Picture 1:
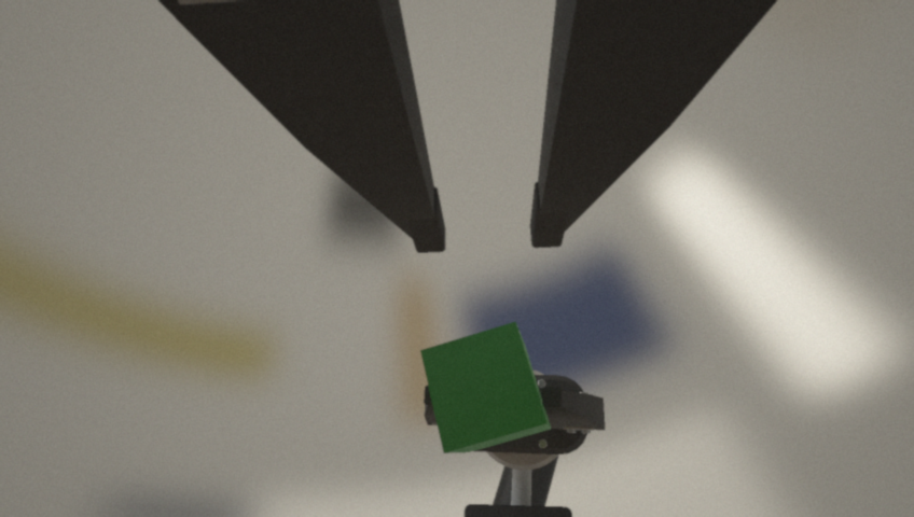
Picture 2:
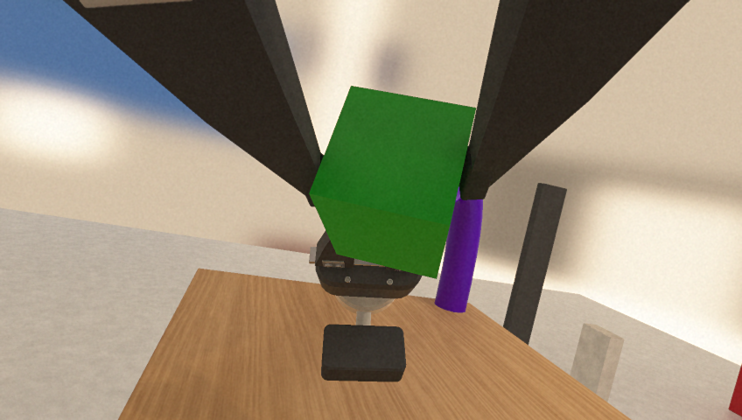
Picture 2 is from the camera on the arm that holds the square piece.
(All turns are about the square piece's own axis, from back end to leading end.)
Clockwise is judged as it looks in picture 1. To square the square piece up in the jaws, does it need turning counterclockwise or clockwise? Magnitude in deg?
17° clockwise

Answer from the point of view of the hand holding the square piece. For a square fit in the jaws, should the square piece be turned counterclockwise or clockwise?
Counterclockwise

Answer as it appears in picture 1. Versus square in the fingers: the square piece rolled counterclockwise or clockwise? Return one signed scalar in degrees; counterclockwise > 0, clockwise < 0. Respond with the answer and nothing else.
17
